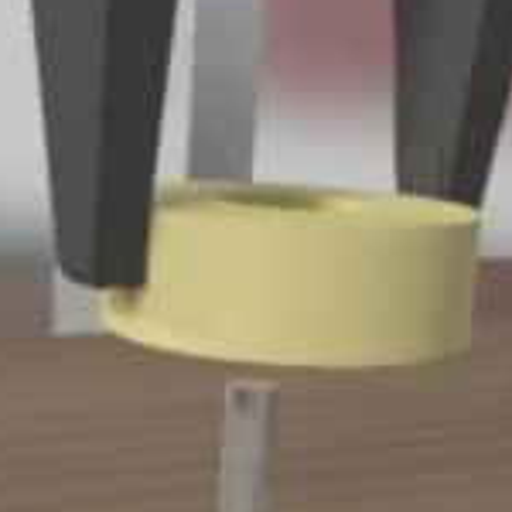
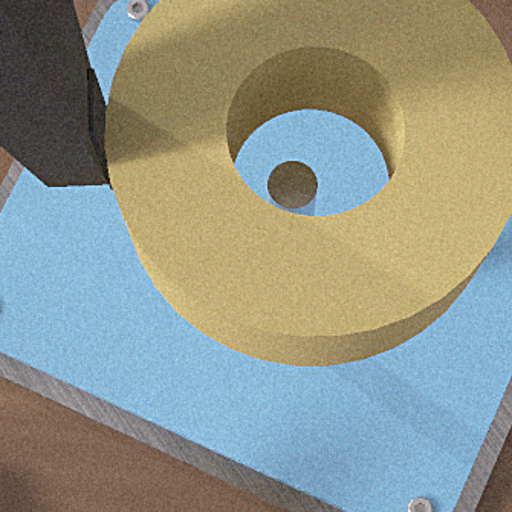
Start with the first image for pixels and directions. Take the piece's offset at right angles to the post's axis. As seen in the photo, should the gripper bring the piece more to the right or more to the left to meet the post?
It should bring it more to the left.
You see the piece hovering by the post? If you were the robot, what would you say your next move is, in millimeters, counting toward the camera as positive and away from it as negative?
-1 mm
